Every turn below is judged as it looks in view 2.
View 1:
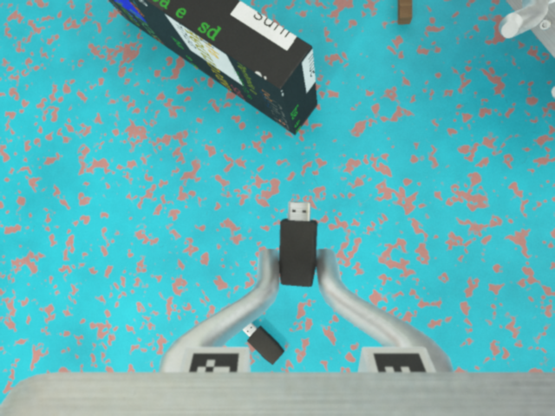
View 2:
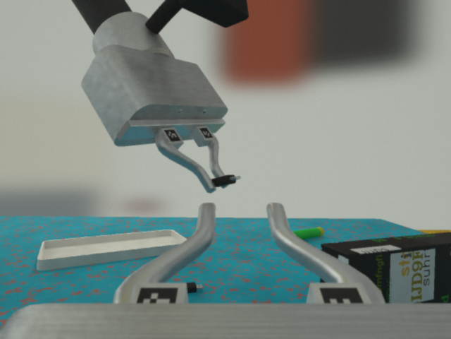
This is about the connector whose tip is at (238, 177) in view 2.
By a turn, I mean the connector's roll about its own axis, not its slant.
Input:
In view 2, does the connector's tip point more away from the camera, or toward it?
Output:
toward
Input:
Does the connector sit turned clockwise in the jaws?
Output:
yes
